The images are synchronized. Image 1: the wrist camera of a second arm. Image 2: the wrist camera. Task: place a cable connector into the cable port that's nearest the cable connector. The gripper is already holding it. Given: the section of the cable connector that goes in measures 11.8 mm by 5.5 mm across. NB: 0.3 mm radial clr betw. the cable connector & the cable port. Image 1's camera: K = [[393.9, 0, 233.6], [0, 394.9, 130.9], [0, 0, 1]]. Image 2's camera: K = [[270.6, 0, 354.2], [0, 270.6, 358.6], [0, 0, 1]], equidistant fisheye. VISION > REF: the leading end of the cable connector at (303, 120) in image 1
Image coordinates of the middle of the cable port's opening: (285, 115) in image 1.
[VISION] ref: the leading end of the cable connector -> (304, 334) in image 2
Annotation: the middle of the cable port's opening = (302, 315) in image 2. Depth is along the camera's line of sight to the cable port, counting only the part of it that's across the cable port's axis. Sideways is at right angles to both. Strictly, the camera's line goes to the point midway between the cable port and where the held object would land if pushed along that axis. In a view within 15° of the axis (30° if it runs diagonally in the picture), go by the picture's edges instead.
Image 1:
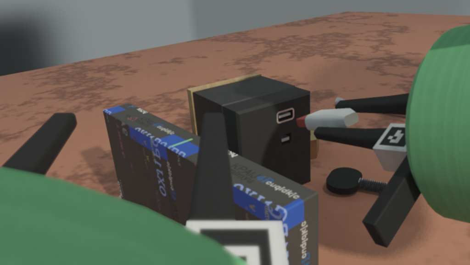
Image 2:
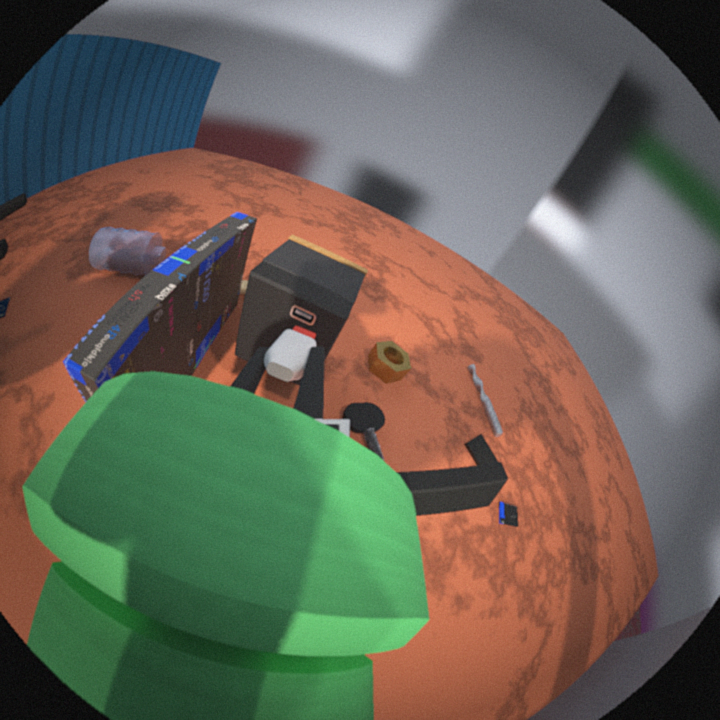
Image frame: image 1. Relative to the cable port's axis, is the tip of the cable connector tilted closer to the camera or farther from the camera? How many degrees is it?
Farther, 10 deg
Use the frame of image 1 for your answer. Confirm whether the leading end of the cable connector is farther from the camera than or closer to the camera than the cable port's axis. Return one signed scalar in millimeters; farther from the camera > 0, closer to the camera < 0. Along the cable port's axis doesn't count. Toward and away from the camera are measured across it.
5
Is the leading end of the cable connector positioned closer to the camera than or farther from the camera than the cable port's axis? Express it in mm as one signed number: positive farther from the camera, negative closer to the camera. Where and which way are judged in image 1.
5
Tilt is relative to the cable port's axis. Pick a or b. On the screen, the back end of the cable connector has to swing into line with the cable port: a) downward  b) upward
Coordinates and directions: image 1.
a
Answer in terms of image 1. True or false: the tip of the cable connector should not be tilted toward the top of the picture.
False
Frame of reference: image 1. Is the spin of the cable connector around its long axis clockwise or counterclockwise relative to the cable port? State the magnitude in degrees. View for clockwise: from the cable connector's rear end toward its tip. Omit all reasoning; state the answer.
Counterclockwise, 4 deg
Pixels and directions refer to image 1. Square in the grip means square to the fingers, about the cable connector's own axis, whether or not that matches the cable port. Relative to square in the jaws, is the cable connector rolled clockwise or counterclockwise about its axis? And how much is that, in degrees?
Clockwise, 23 deg
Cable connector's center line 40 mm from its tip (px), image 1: (349, 119)
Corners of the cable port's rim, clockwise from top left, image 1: (277, 113), (292, 109), (293, 117), (278, 122)
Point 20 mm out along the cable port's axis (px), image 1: (306, 123)
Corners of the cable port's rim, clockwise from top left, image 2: (294, 306), (314, 316), (311, 324), (291, 314)
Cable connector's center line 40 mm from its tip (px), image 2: (280, 370)
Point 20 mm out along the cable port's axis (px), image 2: (289, 337)
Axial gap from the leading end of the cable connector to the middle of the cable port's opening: 12 mm
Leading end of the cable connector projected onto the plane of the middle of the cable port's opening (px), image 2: (310, 321)
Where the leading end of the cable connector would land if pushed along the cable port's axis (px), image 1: (292, 115)
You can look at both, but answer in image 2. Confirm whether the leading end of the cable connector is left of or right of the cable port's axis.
Right
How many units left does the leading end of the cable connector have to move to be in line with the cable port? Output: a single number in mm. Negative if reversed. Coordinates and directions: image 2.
6
